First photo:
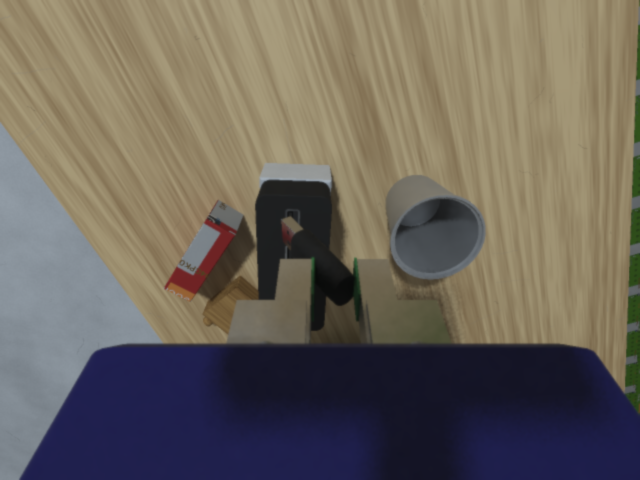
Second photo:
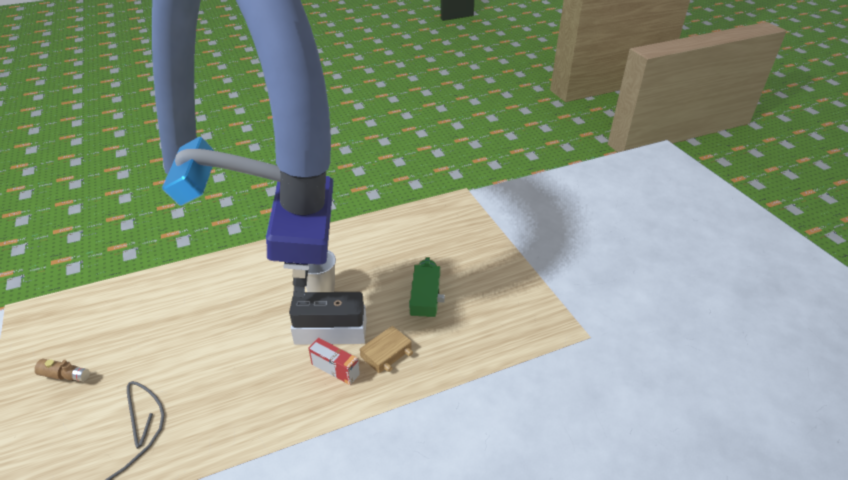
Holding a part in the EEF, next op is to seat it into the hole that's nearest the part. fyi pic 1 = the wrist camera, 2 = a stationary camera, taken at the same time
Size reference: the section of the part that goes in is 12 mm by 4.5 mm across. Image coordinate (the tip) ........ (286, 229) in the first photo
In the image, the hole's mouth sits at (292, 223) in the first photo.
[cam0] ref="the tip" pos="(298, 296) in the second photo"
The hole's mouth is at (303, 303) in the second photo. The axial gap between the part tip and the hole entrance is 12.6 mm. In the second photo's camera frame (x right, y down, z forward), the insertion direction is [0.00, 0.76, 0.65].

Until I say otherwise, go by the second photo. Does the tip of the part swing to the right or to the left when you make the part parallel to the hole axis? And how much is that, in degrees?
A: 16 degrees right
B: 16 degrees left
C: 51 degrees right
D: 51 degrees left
A
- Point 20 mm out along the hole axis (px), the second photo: (300, 290)
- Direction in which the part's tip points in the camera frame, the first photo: [-0.54, -0.52, 0.66]
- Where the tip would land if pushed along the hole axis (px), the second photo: (300, 304)
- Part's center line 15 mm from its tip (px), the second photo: (299, 282)
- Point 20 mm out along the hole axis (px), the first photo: (290, 243)
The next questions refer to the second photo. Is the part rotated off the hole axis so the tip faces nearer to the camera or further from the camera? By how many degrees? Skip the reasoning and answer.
Nearer, 29 degrees
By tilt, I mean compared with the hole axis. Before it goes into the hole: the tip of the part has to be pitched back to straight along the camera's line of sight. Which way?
Away from the lens
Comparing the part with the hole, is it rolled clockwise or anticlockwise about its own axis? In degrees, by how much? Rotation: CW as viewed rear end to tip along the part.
Anticlockwise, 5 degrees
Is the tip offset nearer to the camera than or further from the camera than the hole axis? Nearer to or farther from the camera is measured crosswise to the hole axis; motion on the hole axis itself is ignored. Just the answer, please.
Nearer
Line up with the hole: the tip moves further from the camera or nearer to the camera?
Further
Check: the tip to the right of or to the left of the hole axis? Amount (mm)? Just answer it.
Left, 3.5 mm
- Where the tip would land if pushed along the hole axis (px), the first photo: (288, 217)
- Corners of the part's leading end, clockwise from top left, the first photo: (281, 219), (290, 215), (291, 238), (282, 241)
